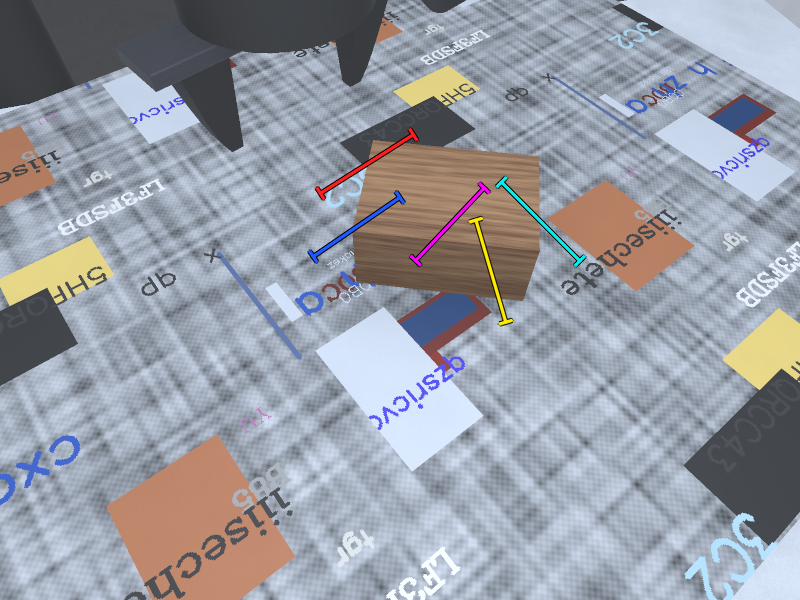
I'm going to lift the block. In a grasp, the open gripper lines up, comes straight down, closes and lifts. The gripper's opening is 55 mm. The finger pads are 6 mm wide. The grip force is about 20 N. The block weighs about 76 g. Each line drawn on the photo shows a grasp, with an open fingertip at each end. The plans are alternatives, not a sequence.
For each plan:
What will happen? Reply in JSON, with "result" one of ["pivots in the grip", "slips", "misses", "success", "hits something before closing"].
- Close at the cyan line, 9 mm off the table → {"result": "slips"}
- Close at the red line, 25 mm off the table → {"result": "slips"}
